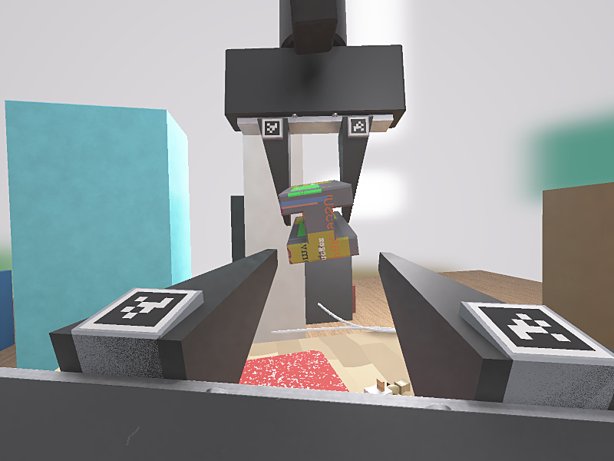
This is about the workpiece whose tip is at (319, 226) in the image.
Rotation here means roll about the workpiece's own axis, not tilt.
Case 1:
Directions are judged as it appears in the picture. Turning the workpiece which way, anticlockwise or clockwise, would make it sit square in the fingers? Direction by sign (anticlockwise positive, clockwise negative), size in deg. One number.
-7
